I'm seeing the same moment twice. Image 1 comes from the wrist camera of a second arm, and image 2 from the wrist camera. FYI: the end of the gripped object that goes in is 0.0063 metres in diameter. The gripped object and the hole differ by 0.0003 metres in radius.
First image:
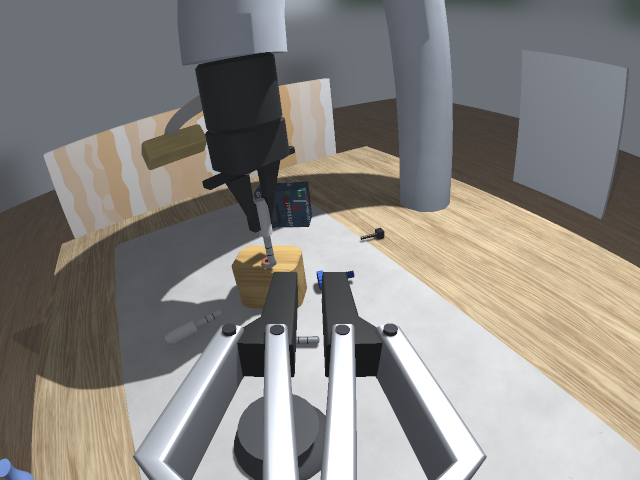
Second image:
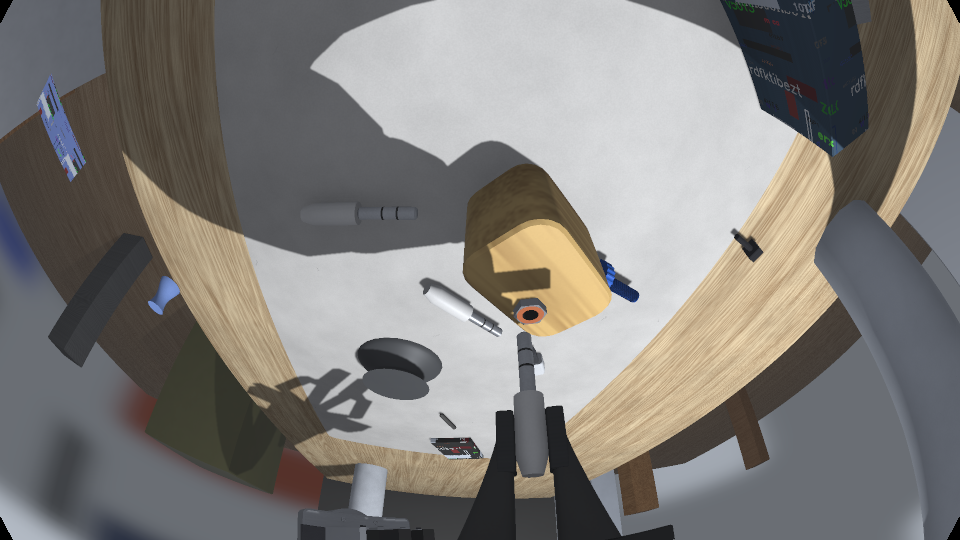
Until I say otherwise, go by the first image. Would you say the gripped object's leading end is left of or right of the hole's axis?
right
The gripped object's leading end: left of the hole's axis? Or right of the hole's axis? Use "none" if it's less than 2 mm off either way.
right
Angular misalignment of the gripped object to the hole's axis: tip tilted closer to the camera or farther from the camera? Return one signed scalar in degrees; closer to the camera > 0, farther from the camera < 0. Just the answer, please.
0
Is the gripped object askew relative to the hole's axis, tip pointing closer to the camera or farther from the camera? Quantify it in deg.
0°
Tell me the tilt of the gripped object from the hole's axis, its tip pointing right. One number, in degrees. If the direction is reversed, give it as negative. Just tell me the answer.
0
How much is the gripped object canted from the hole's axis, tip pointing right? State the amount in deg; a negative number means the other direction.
0
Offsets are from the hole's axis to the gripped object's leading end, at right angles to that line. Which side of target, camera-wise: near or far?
Near.
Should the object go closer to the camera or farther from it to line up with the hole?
Farther
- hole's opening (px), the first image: (268, 260)
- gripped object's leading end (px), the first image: (271, 262)
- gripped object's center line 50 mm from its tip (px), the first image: (261, 212)
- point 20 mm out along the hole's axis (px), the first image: (264, 242)
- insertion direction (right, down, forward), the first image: [0.11, 0.85, 0.52]
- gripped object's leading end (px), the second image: (523, 334)
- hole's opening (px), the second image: (530, 315)
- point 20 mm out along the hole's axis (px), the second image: (534, 354)
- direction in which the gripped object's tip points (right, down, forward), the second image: [0.01, -0.69, 0.72]
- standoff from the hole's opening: 3.4 mm
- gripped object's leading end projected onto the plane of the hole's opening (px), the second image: (523, 328)
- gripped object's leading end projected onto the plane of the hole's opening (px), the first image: (272, 265)
